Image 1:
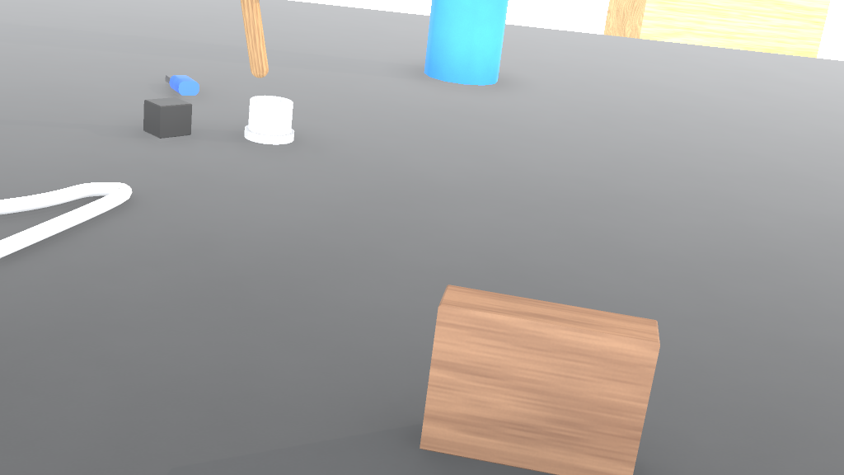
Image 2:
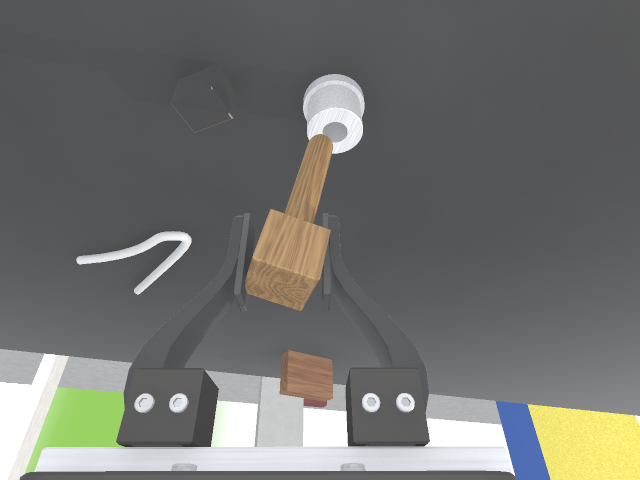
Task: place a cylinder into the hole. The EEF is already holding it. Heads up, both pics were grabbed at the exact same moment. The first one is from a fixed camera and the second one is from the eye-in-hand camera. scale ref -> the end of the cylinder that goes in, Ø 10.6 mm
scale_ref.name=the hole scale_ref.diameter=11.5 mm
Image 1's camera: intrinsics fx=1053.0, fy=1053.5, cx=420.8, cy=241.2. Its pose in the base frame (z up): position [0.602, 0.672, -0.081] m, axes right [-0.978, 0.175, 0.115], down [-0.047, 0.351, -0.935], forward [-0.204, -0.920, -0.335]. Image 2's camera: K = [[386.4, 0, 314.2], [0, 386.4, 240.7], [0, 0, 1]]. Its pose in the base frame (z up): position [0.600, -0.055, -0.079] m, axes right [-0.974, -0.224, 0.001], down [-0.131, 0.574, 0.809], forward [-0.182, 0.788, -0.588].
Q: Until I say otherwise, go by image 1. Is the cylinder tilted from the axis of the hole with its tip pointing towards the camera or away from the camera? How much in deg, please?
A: Towards, 2°

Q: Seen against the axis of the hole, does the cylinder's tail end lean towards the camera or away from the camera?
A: Away

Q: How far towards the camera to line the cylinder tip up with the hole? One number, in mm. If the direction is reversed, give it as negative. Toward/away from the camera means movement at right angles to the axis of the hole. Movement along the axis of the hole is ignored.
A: 3.8

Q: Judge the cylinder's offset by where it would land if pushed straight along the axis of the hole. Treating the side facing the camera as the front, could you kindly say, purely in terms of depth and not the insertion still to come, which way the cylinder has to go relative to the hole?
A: Toward the front

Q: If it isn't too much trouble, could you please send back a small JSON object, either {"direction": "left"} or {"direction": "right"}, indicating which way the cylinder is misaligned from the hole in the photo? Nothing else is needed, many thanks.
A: {"direction": "left"}

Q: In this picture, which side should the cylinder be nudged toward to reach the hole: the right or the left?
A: It should be nudged toward the right.
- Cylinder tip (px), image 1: [260, 77]
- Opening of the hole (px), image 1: [271, 100]
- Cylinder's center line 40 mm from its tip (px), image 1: [250, 9]
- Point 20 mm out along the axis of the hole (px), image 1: [273, 66]
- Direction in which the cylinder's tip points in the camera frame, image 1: [0.09, 0.94, 0.33]
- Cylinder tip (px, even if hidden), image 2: [322, 140]
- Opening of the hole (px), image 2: [334, 132]
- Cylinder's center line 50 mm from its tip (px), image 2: [297, 224]
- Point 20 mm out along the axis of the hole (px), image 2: [336, 162]
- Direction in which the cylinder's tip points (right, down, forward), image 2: [0.19, -0.74, 0.64]
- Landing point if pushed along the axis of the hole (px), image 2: [322, 122]
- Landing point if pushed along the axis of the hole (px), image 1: [259, 97]

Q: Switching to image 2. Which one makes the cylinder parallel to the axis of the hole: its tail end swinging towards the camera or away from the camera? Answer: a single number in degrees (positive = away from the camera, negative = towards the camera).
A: 6

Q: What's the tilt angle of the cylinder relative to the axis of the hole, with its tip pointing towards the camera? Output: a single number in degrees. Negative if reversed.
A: -6

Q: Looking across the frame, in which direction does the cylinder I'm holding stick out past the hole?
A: To the left.

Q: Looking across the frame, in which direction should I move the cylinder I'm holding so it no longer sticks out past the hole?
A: To the right.

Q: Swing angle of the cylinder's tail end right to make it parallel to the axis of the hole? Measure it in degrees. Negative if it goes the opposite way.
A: 10

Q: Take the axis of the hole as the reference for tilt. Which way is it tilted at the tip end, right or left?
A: right
